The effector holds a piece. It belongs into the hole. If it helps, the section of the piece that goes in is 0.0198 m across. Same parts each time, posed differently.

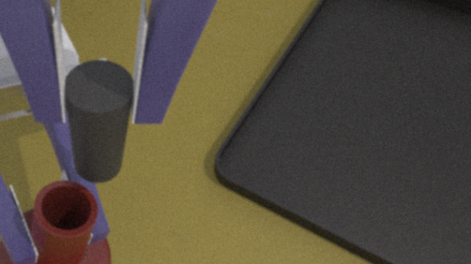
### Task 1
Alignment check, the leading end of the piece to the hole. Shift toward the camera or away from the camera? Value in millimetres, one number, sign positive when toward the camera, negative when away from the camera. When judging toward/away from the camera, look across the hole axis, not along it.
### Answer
16

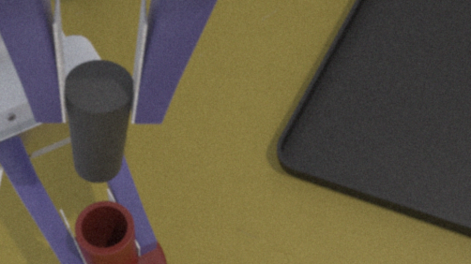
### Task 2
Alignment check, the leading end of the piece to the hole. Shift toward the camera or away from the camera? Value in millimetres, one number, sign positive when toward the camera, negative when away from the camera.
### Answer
15

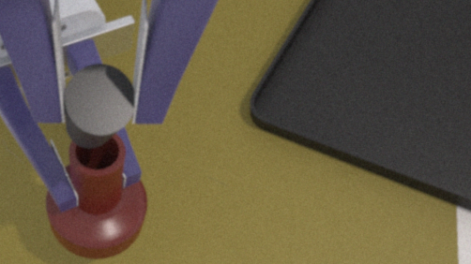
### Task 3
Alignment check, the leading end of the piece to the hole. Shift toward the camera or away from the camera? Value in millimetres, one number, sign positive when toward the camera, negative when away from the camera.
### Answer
-3
